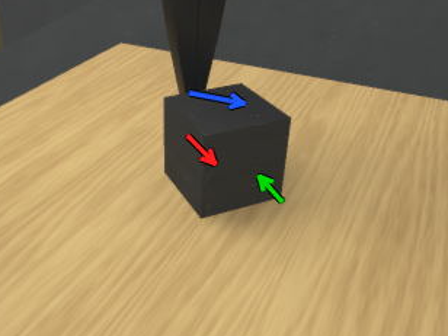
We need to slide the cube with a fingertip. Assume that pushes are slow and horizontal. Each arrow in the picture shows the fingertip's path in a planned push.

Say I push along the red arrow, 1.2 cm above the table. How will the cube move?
It slides along with almost no turn.
